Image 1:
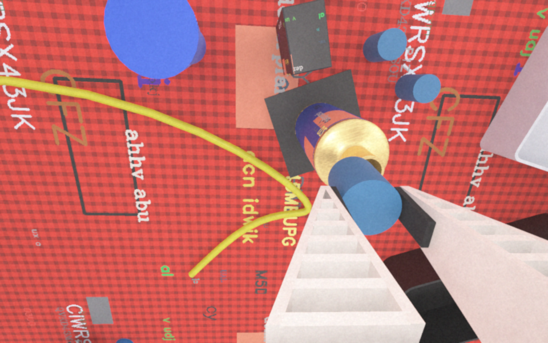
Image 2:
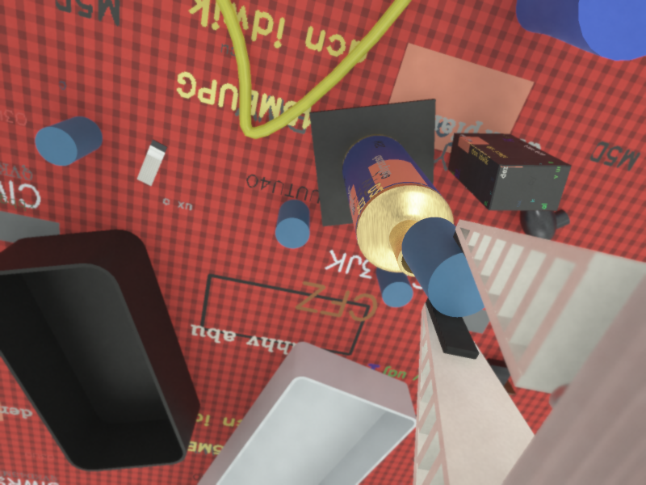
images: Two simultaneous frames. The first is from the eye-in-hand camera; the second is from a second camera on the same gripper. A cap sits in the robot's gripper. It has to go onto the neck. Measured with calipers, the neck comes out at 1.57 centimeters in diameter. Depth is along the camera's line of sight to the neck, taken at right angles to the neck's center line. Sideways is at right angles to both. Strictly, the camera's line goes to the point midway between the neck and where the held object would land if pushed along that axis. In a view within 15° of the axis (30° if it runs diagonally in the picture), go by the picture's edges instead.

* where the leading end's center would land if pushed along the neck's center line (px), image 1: [346, 173]
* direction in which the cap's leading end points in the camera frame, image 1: [0.06, -0.32, 0.95]

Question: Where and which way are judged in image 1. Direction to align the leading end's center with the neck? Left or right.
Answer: right

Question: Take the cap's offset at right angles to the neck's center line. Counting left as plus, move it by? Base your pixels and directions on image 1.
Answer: -10.0 mm

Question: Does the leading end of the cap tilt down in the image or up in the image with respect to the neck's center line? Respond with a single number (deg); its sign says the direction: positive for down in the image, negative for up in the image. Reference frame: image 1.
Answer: +1

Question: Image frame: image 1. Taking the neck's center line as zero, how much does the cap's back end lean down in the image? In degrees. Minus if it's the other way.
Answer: -1
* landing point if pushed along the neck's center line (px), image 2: [425, 236]
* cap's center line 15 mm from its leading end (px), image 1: [359, 192]
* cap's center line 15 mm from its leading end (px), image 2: [445, 263]
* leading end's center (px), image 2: [430, 244]
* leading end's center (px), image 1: [351, 178]

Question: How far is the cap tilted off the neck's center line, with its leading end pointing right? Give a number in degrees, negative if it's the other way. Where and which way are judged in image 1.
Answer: +6
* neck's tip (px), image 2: [418, 259]
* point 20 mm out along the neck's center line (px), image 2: [433, 290]
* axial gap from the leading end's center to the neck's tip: 6.6 mm
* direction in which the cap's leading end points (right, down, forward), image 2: [-0.08, -0.38, 0.92]

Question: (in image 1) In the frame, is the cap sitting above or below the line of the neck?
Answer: Below
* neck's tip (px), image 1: [368, 171]
